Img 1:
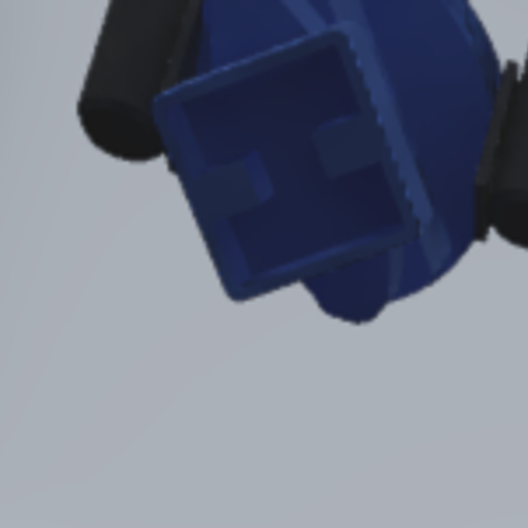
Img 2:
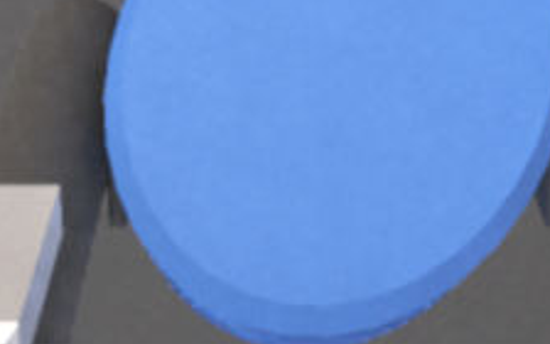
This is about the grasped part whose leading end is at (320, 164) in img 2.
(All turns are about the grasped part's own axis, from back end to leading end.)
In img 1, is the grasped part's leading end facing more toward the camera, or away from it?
Toward
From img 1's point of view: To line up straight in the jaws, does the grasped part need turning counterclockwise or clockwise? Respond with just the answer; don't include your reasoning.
Clockwise
